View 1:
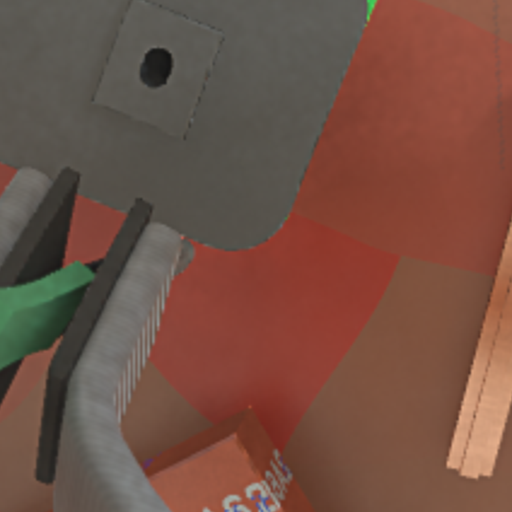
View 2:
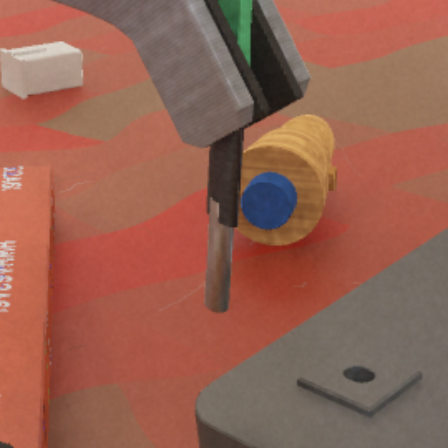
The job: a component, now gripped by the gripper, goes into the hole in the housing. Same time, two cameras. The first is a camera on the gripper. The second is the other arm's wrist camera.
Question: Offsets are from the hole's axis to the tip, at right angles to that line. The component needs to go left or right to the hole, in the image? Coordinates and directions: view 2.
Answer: Right
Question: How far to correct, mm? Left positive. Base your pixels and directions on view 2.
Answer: -21 mm
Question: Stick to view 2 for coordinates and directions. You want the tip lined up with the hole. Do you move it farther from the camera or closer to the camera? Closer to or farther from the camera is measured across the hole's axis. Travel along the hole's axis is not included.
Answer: closer
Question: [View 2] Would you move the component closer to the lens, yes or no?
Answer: Yes
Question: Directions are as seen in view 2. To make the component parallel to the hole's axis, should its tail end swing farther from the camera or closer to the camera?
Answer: closer
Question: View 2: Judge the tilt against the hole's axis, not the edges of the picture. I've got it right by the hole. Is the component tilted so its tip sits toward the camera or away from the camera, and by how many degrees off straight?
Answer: Tip toward the camera, 4°
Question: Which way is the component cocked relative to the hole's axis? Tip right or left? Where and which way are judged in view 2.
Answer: left
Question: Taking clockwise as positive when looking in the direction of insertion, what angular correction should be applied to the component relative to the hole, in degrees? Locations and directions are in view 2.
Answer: -16°
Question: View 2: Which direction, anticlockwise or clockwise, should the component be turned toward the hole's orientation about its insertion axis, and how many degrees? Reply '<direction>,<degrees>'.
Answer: anticlockwise,16
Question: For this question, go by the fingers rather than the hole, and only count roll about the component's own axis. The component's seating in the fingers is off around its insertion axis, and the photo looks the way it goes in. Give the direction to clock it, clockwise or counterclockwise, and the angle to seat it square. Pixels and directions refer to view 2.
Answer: counterclockwise, 16°
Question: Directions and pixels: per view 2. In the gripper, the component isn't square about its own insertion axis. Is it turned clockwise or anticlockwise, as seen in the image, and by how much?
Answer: clockwise, 16°
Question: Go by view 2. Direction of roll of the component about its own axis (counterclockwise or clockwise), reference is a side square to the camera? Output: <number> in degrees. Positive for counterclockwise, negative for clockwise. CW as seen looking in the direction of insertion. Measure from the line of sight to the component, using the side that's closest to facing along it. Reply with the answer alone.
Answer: 31
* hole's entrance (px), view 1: (156, 67)
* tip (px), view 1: (178, 256)
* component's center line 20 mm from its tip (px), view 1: (125, 278)
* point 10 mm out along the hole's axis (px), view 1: (141, 71)
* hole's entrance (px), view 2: (359, 373)
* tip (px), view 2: (216, 306)
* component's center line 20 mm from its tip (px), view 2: (223, 183)
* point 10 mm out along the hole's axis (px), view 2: (356, 317)
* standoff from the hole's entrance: 11 mm
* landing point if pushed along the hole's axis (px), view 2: (223, 369)
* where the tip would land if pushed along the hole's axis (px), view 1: (191, 236)
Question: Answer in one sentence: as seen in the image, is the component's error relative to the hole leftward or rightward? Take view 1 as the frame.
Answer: Its error is rightward.
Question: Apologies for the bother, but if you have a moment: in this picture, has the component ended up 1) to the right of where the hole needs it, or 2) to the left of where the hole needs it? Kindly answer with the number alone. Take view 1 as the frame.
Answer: 1
